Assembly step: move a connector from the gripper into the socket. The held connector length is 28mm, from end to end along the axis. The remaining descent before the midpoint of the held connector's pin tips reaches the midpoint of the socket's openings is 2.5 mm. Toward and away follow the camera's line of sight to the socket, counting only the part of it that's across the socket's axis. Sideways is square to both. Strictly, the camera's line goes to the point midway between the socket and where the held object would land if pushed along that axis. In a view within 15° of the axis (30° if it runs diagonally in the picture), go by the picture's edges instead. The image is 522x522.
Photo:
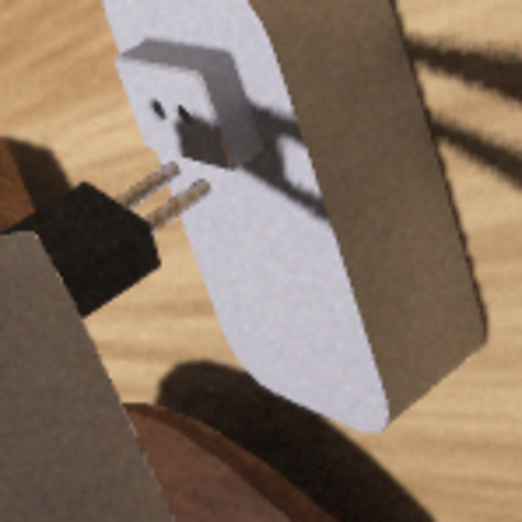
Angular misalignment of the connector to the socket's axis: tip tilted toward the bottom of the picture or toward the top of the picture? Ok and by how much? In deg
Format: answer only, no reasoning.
Up, 2°
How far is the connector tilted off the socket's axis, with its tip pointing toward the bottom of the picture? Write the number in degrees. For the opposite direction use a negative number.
-2
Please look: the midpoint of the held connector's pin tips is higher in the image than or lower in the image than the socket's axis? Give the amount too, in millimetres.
Lower, 7.0 mm
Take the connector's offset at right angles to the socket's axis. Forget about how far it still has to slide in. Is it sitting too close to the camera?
Yes
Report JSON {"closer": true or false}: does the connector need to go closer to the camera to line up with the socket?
{"closer": false}
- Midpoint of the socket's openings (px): (169, 113)
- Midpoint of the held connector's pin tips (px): (190, 176)
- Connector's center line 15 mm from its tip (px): (77, 252)
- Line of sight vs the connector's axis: 66°
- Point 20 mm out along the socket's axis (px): (16, 202)
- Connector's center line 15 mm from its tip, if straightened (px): (75, 246)
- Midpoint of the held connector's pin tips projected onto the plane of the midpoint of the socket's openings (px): (208, 165)
